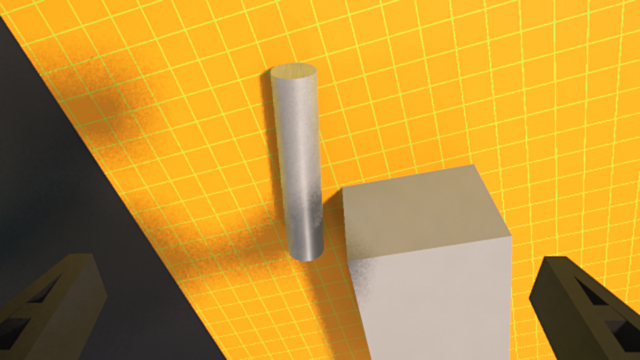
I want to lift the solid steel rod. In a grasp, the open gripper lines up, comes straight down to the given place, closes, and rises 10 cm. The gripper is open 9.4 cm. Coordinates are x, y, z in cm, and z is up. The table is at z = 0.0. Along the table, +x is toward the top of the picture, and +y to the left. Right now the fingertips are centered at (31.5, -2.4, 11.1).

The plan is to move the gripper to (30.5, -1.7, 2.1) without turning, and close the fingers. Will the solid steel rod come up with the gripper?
No
